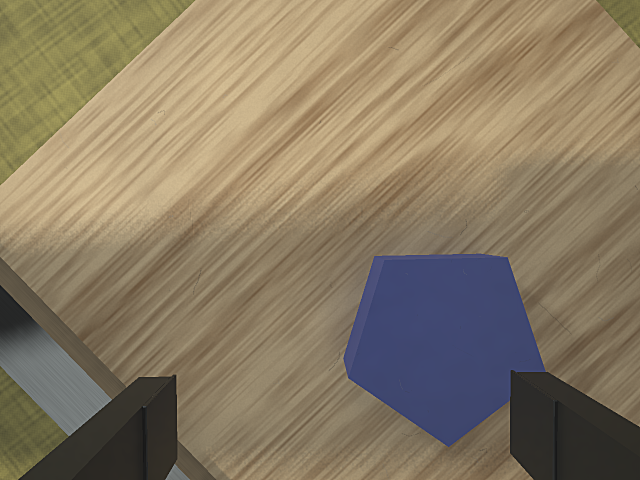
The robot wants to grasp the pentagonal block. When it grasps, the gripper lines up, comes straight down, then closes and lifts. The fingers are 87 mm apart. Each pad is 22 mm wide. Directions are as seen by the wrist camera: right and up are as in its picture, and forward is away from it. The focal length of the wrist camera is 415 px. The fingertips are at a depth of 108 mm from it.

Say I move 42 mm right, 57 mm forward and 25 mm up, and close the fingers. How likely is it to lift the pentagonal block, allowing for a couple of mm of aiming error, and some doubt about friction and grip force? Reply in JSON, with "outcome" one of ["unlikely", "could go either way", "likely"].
{"outcome": "likely"}

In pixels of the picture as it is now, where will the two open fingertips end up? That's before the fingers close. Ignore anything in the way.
[333, 292] and [549, 291]
